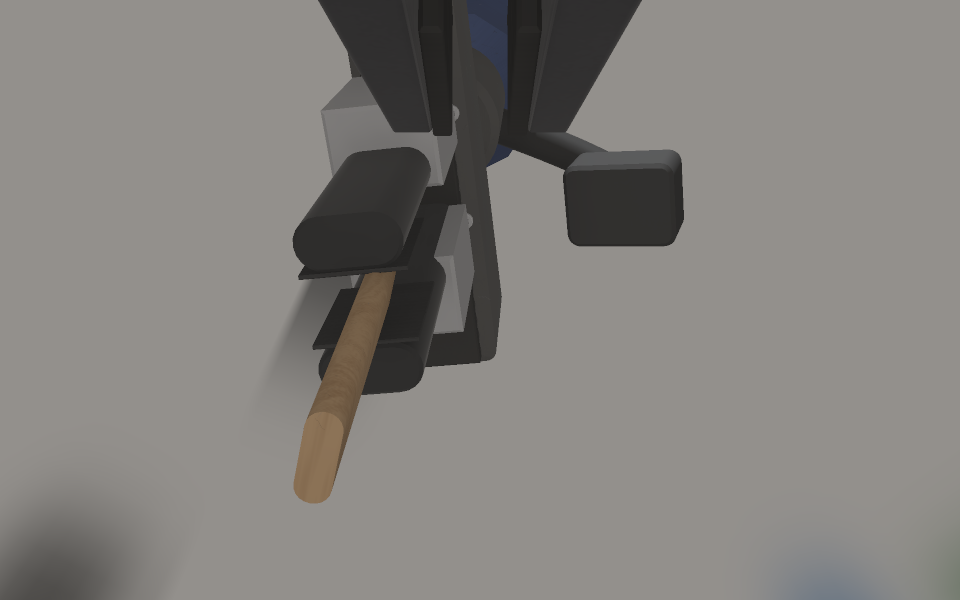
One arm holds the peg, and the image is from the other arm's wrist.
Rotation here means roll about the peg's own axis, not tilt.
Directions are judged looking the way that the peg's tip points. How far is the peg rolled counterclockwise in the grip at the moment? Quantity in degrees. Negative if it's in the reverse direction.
19.7
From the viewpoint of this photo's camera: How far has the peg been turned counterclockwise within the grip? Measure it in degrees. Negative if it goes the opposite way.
-19.7
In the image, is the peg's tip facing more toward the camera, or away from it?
Toward
